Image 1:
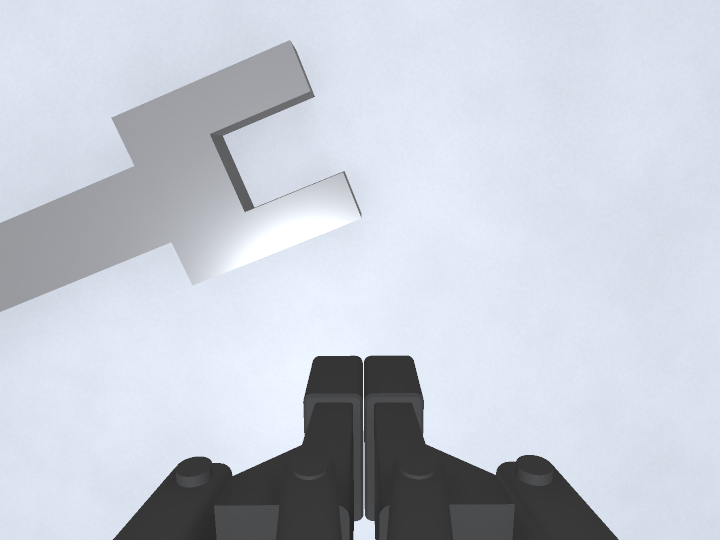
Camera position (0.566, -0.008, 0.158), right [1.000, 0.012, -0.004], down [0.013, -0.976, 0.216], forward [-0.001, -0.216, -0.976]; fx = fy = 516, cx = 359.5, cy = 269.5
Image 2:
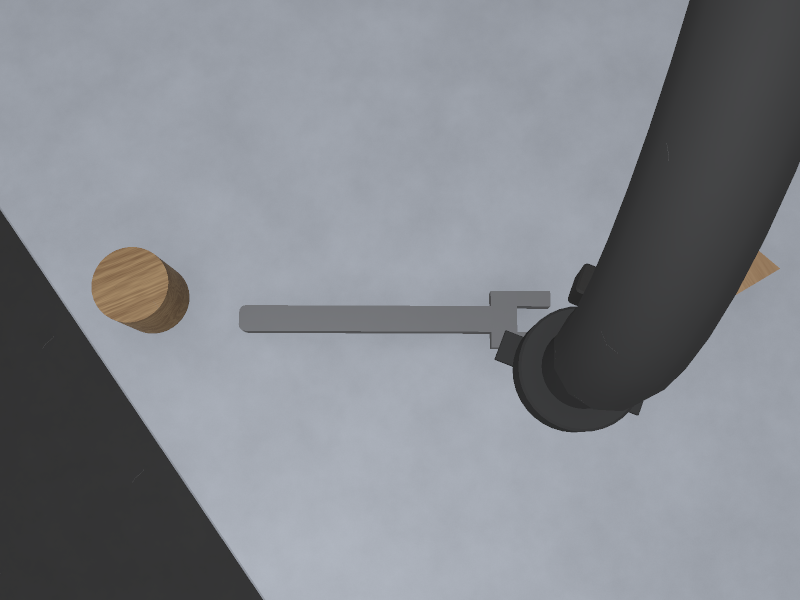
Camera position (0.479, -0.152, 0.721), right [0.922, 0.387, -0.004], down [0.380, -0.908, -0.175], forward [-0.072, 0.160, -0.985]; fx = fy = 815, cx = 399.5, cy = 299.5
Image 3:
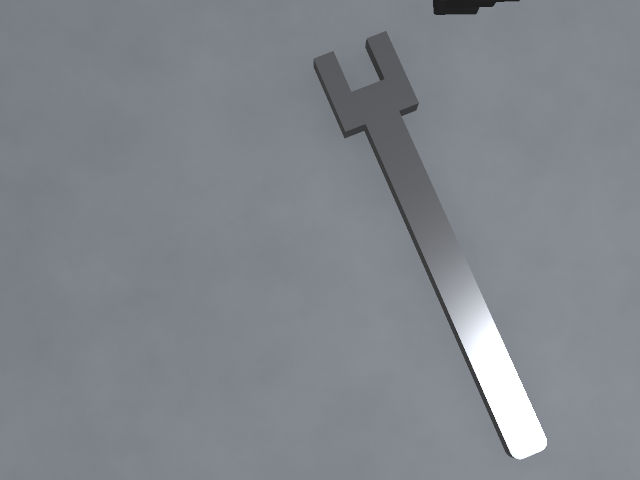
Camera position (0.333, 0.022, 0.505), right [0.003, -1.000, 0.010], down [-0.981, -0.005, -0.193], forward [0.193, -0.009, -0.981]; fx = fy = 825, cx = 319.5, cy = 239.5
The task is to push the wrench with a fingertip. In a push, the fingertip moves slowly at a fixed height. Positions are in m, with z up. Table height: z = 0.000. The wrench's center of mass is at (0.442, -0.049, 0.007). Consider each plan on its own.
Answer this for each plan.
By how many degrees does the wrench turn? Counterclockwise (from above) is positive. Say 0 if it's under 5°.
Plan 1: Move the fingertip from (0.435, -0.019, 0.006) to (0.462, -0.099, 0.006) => -21
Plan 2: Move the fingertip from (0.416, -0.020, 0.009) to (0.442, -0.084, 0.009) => 24
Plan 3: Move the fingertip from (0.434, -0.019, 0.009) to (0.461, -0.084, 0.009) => -21
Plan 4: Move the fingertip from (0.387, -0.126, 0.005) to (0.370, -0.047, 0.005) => -21
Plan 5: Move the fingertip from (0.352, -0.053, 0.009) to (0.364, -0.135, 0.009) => 25
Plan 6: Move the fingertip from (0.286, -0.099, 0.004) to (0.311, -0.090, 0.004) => 0
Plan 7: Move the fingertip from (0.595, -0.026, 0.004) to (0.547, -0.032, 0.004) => 0
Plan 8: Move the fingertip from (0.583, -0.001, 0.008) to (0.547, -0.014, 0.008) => 0
